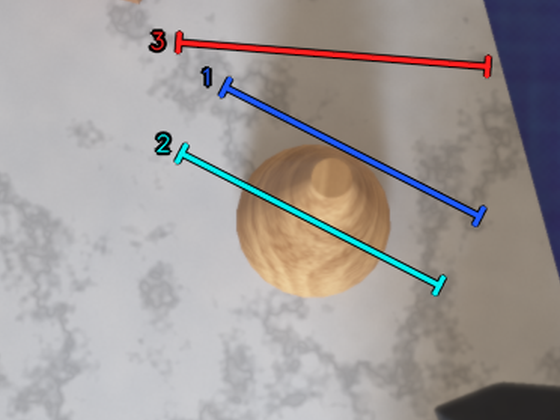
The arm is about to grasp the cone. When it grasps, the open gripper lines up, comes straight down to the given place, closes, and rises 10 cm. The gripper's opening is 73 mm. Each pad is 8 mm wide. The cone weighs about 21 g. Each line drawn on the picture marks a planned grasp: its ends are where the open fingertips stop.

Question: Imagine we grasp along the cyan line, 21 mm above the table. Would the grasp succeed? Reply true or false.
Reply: true
